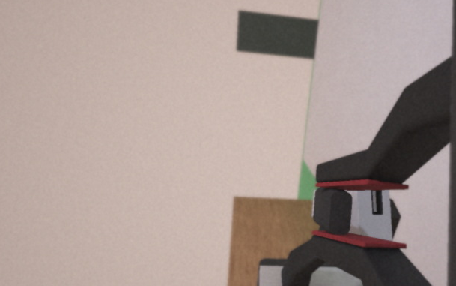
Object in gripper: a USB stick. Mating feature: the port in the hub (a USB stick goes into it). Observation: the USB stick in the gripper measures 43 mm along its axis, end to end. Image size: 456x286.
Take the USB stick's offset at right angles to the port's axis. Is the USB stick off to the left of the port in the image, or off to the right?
It's off to the left.
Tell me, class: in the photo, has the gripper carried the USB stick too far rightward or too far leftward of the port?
It has carried it too far leftward.
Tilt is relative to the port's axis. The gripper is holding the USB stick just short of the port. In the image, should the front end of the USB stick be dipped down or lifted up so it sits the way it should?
down
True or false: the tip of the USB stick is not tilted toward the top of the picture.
False
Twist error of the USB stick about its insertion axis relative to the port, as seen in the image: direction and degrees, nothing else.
clockwise 6°
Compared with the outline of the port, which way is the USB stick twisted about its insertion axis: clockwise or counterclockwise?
It's twisted clockwise.
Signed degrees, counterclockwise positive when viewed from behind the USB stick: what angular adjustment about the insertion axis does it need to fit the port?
+6
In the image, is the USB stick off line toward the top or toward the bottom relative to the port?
Toward the bottom
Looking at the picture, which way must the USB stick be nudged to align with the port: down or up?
Up
